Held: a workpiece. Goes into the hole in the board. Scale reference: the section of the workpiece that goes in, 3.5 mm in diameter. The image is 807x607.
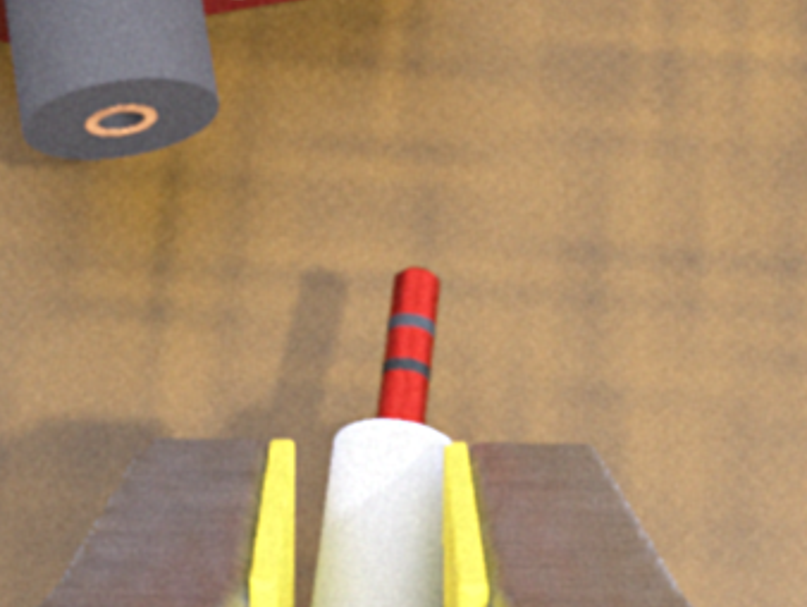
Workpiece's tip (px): [417, 275]
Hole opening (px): [121, 120]
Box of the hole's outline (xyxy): [96, 110, 145, 130]
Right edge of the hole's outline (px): [145, 116]
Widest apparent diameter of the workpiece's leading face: 33 px
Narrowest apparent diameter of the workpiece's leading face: 17 px
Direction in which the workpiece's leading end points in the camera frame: [0.16, -0.77, 0.62]
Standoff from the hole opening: 15.5 mm
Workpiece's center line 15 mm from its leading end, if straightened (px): [460, 478]
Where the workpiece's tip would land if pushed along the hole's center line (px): [377, 83]

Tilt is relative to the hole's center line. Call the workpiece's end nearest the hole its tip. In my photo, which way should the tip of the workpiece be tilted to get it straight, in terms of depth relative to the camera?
Toward the camera

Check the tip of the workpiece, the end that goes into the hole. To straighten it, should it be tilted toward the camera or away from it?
Toward the camera

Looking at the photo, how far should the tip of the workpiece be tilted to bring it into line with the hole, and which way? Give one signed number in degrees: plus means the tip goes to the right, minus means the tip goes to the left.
-17°

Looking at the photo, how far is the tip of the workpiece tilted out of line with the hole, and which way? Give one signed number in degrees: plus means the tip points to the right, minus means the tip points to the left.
17°

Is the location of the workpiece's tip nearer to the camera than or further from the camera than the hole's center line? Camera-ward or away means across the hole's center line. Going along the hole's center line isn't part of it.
Further

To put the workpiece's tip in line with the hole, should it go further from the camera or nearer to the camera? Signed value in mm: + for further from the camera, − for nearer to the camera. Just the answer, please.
-1.7
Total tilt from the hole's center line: 22°
